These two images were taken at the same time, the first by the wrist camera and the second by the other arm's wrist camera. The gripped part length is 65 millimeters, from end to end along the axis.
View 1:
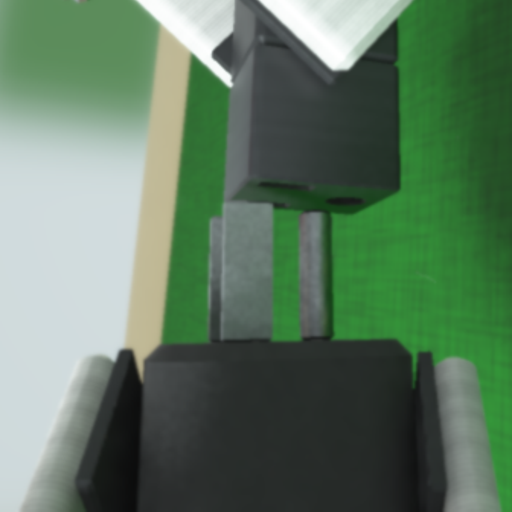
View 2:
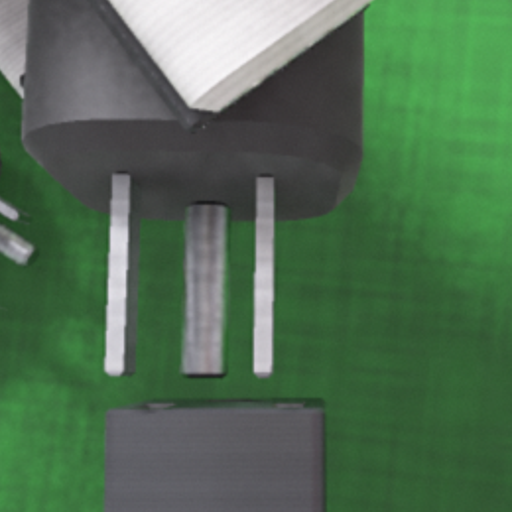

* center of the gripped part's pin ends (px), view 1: [275, 210]
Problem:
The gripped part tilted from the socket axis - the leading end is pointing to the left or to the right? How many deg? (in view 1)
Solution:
left, 2°
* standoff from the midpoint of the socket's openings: 3 mm
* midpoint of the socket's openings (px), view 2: [227, 403]
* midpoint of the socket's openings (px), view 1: [308, 198]
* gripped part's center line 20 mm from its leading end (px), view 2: [203, 171]
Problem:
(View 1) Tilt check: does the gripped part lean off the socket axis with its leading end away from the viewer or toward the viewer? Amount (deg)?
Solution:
toward, 1°
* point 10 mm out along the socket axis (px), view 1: [307, 265]
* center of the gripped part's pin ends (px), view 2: [198, 377]
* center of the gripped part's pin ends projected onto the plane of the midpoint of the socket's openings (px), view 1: [276, 192]
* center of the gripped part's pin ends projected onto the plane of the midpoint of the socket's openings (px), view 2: [198, 405]
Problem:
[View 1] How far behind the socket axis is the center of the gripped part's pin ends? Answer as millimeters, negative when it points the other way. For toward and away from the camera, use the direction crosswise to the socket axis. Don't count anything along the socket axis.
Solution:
-4
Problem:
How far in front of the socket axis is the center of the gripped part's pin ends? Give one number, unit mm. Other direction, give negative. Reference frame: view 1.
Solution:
4
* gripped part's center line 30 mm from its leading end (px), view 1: [275, 435]
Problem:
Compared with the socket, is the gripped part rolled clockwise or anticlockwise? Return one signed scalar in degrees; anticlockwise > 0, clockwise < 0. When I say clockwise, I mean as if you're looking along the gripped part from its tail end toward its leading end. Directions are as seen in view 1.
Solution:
2
